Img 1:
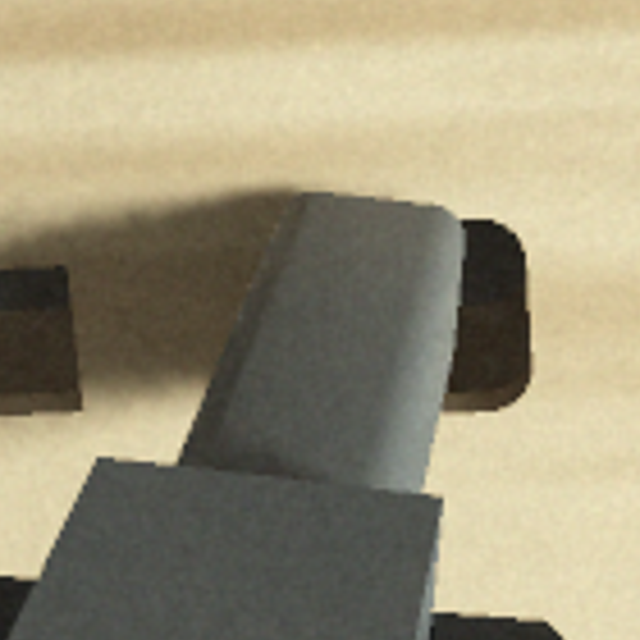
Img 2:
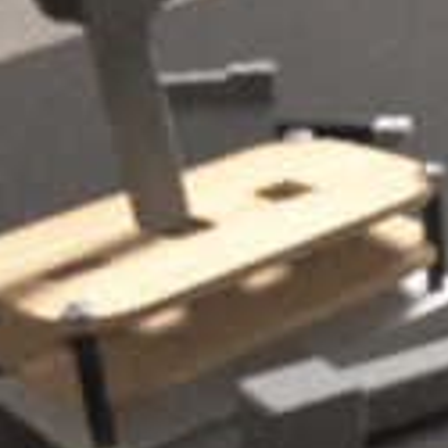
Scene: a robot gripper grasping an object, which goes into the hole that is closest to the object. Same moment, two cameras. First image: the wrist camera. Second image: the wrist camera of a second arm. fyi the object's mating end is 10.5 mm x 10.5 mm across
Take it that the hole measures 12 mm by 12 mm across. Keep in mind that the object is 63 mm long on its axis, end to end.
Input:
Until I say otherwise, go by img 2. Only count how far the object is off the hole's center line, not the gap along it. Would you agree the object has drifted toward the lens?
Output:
No

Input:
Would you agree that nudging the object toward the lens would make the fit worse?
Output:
No

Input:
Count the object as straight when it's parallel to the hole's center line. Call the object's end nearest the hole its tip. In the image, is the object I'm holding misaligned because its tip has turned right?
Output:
Yes

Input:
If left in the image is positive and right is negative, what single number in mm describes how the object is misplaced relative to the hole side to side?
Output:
+4.3 mm

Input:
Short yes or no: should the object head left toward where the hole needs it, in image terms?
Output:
No

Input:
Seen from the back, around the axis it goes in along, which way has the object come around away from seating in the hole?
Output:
Clockwise

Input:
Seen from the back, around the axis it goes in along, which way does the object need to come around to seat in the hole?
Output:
Counterclockwise

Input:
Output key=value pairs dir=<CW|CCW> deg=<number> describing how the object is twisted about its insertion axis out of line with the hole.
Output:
dir=CW deg=9

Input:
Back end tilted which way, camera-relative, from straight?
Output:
Toward the camera.

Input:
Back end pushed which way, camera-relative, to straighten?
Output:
Away from the camera.

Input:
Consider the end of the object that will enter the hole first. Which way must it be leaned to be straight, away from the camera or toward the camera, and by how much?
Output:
Toward the camera, 2°
